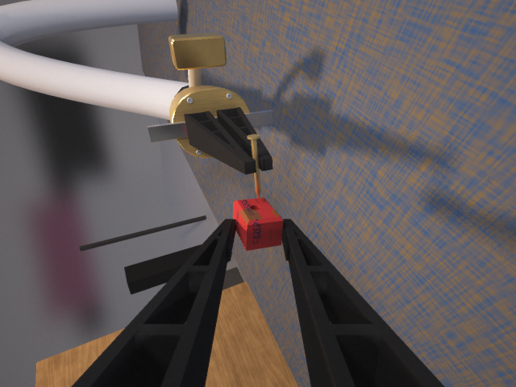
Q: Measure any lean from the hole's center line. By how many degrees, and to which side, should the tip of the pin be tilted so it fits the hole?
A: 7° to the left

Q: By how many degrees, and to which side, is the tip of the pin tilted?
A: 7° to the right

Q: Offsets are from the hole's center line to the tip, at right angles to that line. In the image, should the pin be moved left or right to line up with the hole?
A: Left

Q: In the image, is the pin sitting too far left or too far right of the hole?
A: Right

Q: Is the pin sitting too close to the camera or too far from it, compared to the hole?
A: Too far
